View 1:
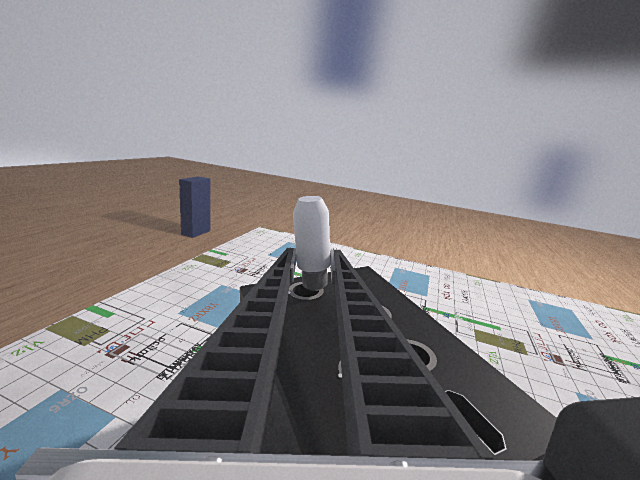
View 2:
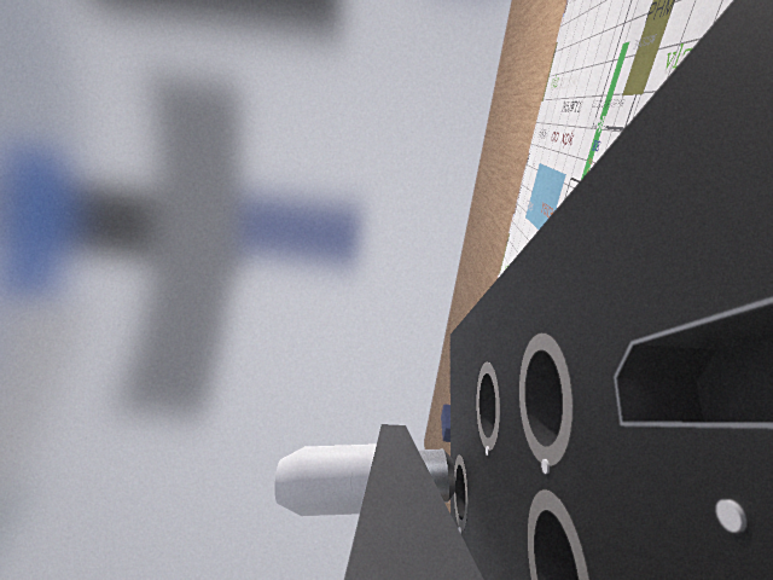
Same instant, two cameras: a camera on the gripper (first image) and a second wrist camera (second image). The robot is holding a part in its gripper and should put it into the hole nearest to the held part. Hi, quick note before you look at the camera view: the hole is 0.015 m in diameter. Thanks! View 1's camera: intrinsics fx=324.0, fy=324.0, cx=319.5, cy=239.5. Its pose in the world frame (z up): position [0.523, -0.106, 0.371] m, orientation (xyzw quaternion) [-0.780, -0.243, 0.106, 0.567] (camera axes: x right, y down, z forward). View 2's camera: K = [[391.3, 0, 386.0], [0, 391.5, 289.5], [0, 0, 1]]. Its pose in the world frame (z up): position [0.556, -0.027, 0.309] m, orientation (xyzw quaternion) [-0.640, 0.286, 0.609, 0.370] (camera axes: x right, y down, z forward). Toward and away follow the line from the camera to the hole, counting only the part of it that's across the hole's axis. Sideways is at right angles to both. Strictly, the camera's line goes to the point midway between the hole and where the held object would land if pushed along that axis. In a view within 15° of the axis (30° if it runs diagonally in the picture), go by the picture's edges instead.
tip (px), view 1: (315,286)
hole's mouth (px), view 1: (305,290)
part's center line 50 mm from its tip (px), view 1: (310,201)
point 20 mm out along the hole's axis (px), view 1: (306,258)
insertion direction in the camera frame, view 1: [-0.04, 0.93, 0.36]
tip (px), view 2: (452,474)
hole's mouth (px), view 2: (460,491)
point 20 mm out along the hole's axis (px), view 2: (393,488)
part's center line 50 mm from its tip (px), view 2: (285,480)
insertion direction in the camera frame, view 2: [1.00, 0.06, 0.01]
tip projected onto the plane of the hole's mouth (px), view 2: (461,475)
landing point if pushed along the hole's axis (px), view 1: (315,290)
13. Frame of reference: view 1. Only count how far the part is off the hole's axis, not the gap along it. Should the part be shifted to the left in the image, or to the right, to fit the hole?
It should be shifted to the left.
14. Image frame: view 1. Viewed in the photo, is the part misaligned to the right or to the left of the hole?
Right
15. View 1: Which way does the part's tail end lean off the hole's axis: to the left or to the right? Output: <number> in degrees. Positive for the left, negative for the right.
+5.0
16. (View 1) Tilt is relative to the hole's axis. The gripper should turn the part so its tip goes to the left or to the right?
So the tip goes to the left.
